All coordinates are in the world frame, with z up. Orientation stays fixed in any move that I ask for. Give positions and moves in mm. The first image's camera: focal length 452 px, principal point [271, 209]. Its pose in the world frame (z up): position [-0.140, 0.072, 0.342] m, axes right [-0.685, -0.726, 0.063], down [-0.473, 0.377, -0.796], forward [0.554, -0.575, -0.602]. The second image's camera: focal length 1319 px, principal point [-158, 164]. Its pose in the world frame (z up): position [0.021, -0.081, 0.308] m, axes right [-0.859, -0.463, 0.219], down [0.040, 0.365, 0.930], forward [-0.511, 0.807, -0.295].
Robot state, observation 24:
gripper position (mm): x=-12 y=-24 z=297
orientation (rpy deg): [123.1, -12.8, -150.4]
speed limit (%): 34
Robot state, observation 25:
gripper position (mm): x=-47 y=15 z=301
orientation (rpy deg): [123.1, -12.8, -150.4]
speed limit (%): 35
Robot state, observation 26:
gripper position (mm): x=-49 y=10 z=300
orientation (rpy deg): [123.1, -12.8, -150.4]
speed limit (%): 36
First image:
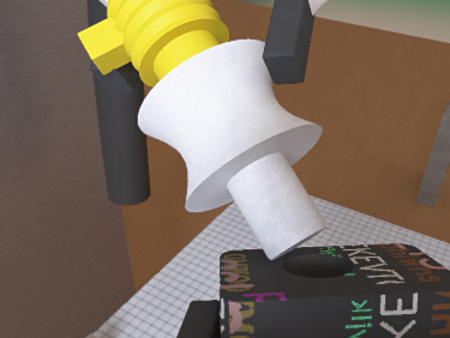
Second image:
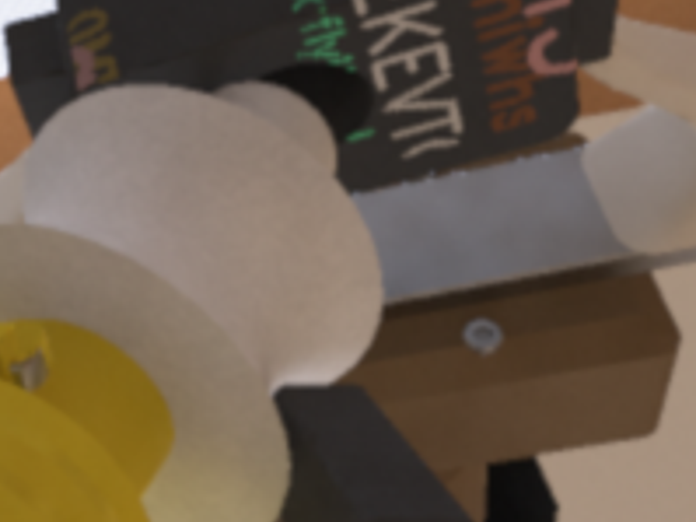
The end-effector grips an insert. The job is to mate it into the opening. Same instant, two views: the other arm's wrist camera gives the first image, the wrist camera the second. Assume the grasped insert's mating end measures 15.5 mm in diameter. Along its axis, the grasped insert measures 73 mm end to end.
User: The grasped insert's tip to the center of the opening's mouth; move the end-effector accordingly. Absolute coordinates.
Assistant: x=-55 y=9 z=297
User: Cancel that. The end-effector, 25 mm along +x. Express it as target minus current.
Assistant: x=25 y=0 z=0
